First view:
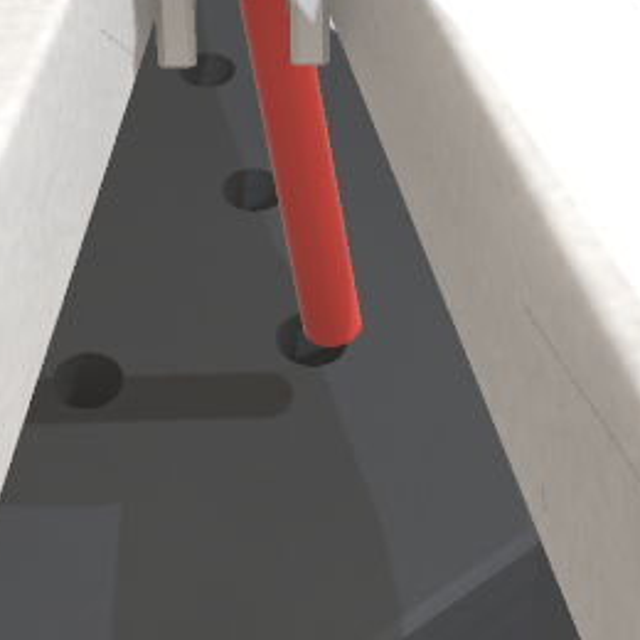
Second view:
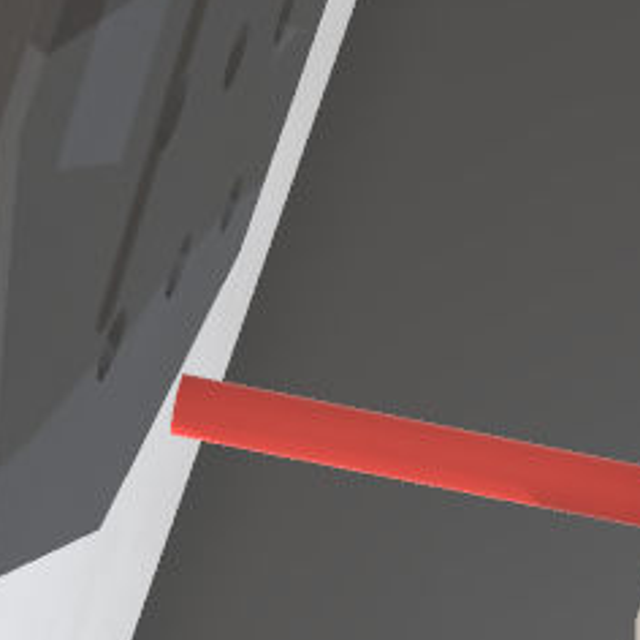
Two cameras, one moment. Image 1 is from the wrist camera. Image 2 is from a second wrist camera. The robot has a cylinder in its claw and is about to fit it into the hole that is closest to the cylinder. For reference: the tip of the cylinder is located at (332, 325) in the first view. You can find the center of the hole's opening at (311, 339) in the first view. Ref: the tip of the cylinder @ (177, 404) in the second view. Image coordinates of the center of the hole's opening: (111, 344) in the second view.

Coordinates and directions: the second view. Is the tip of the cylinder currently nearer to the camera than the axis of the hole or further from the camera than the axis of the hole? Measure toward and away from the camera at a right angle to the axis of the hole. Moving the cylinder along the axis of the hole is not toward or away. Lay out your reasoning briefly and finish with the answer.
The second view: tip at (177, 404), hole at (111, 344)
The first view: tip at (332, 325), hole at (311, 339)
Let g be the gap along the axis, d the offset away from the second view's camera, and s the offset downward in the second view
s ≈ 2.7 mm
In the second view it looks 6.2 mm out along the axis: 0.98 g + 0.18 d = 6.2
In the first view it looks 1.1 mm out along the axis: 0.7 g + 0.7 d - 0.13 s = 1.1
Solving: g = 7.3 mm, d = -5.2 mm
Final answer: nearer
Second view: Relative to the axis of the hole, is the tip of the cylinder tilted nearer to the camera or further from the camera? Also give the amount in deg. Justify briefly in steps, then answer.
If it were straight, the cylinder would be seen about 82° from end-on
It's seen about 84° from end-on
Its back end leans 84 - 82 = 2° further from the camera, so its tip points nearer to the camera
Final answer: nearer, 2 deg
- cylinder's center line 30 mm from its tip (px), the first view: (275, 22)
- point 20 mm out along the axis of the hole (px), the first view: (309, 161)
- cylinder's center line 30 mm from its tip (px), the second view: (551, 478)
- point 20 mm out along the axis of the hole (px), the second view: (346, 428)
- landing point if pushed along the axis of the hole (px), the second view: (89, 372)
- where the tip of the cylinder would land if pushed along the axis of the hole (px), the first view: (332, 388)
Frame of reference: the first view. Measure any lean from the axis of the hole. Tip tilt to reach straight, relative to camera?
3° away from the camera.
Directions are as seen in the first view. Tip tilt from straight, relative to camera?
3° toward the camera.
